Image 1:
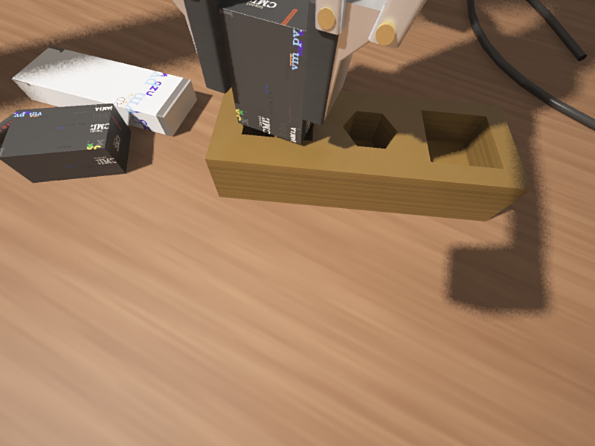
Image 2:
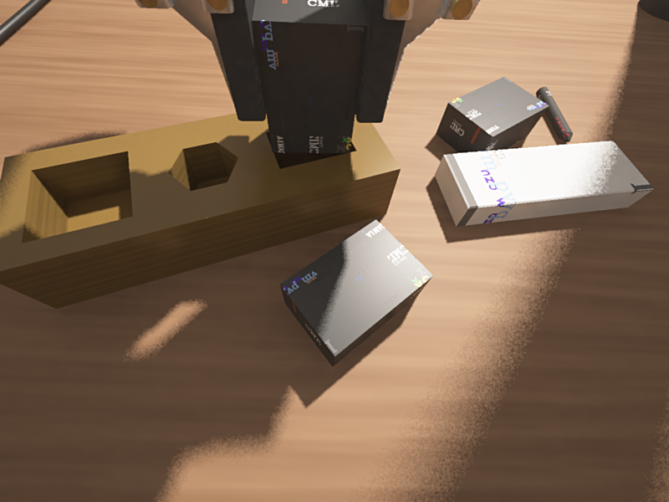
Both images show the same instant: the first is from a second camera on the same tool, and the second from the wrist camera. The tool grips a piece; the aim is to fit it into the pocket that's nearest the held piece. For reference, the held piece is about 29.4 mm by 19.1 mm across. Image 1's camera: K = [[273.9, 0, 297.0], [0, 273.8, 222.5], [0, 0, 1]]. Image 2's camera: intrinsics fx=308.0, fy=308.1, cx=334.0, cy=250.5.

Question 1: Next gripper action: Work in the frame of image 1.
Twist the piece 18 deg counterclockwise, as seen from its rear end. Move the piece 0.7 mm right and 1.2 mm away from the camera. Then guide it straight in.
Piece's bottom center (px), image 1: (278, 119)
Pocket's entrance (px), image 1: (279, 120)
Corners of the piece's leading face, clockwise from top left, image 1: (257, 96), (316, 115), (300, 144), (238, 123)
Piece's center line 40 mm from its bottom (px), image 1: (275, 17)
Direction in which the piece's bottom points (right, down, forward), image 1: [-0.04, 0.47, 0.88]
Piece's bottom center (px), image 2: (311, 135)
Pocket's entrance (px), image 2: (310, 141)
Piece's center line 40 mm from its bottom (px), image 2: (310, 19)
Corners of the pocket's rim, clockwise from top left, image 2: (265, 132), (338, 117), (357, 150), (279, 169)
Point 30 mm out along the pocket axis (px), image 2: (308, 64)
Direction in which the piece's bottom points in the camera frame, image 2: [-0.06, 0.48, 0.87]
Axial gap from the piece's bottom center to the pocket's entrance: 1.9 mm
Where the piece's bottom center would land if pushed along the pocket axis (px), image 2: (311, 139)
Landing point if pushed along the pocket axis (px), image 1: (278, 122)
